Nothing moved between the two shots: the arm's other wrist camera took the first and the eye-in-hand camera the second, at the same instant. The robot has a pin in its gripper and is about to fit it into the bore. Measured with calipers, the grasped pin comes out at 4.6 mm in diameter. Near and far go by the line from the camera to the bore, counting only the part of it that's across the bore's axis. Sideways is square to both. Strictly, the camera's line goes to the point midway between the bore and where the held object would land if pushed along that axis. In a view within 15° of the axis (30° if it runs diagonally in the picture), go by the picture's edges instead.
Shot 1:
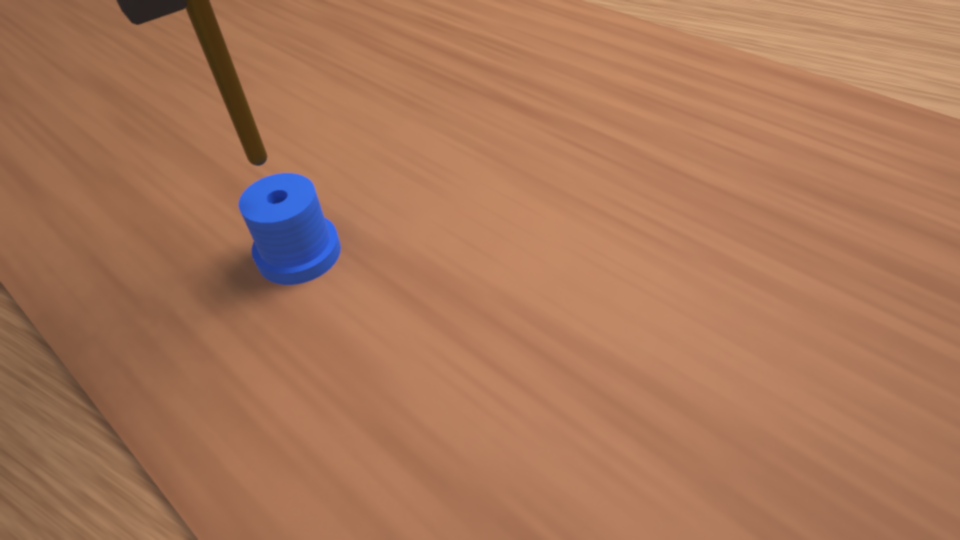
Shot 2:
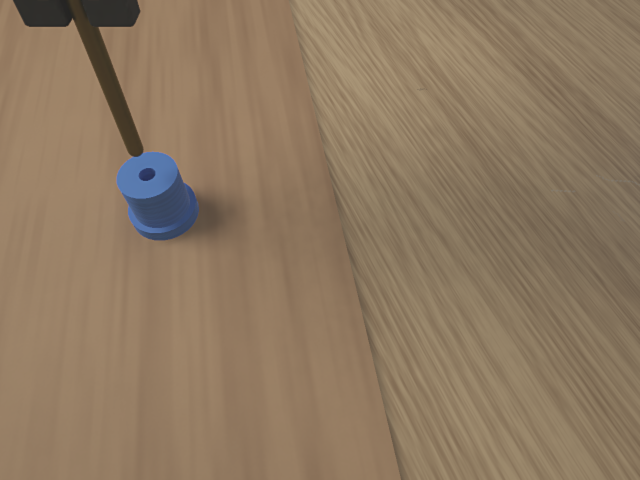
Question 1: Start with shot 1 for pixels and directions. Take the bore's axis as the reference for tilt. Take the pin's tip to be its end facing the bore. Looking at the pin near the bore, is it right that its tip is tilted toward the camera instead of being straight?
No
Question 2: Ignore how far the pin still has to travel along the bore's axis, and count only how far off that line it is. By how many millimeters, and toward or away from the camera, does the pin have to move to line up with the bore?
1.0 mm toward the camera.
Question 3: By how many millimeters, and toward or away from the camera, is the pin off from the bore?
1.0 mm away from the camera.
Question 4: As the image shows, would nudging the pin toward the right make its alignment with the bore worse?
No
